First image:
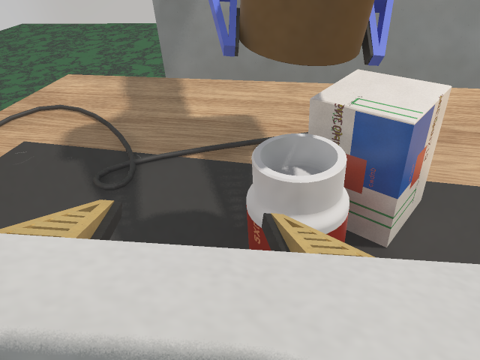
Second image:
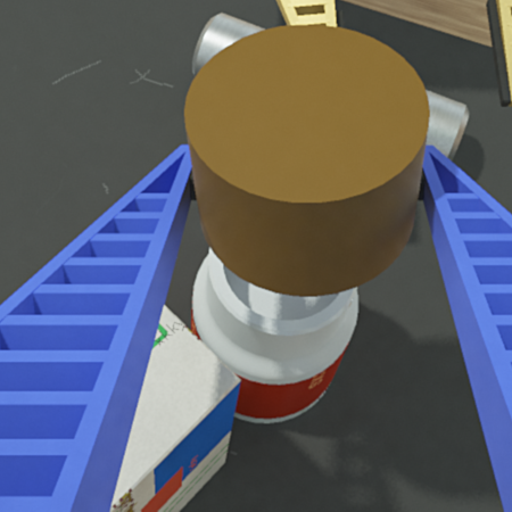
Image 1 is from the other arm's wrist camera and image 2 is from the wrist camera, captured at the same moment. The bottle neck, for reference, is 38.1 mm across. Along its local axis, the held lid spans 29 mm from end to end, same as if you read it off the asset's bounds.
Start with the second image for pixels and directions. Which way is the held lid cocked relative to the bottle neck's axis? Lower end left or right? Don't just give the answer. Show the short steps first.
Lower end at (307, 203)
20 mm back along its center line: (307, 137)
If it were straight, that would be at (321, 148)
The difference has a component of 16.0 px left
At about 5.4 px/mm, that's 16.0 / 5.4 = 3.0 mm
Its upper end leans asin(3.0 / 20) = 9° that way, so its lower end points right
Answer: right
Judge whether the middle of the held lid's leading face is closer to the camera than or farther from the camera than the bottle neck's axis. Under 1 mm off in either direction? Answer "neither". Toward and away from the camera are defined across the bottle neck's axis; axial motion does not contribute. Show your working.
The second image: lower end at (307, 203), bottle neck at (285, 260)
The first image: lower end at (298, 40), bottle neck at (298, 154)
Let g be the gap along the axis, d the offset away from the second image's camera, and s the offset to the right in the second image
s ≈ 1.7 mm
In the second image it looks 12.2 mm out along the axis: 0.46 g + 0.89 d - 0.01 s = 12.2
In the first image it looks 40.8 mm out along the axis: 0.86 g - 0.51 d + 0.02 s = 40.8
Solving: g = 42.5 mm, d = -8.2 mm
Answer: closer
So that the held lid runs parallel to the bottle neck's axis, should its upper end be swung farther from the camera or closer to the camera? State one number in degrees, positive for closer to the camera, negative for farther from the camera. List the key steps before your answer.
If it were straight, the held lid would be seen about 31° from end-on
It's seen about 37° from end-on
Its upper end leans 37 - 31 = 6° farther from the camera, so its lower end points closer to the camera
Answer: 6
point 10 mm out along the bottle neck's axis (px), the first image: (299, 132)
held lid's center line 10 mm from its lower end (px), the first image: (303, 11)
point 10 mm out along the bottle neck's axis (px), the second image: (289, 241)
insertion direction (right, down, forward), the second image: [-0.13, 0.60, 0.79]
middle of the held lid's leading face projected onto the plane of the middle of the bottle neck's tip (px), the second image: (284, 291)
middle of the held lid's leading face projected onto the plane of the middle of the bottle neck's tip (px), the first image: (295, 144)
